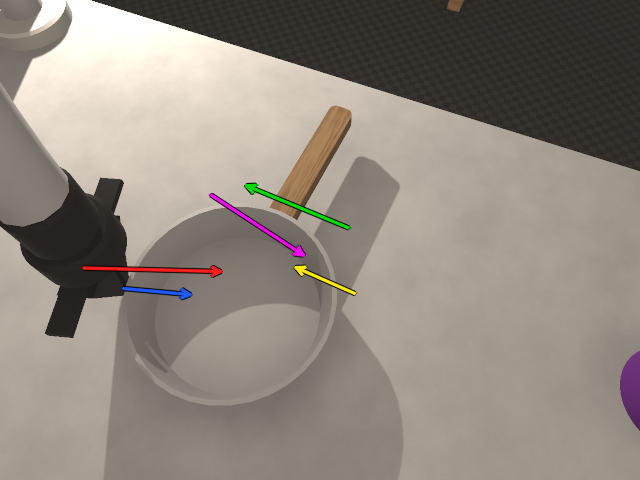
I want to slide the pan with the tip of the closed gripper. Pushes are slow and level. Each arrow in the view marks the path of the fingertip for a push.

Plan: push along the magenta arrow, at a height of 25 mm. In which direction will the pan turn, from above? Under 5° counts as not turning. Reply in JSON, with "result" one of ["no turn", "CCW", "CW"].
{"result": "CW"}
